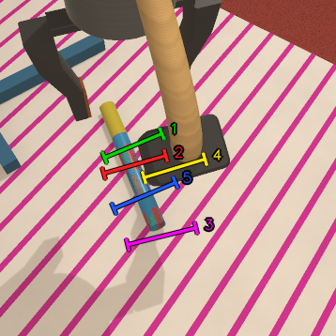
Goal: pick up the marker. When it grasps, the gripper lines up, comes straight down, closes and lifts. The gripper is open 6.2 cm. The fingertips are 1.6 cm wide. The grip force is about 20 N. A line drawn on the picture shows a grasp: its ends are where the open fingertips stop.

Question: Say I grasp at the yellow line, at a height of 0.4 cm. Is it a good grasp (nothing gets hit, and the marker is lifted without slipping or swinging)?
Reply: No
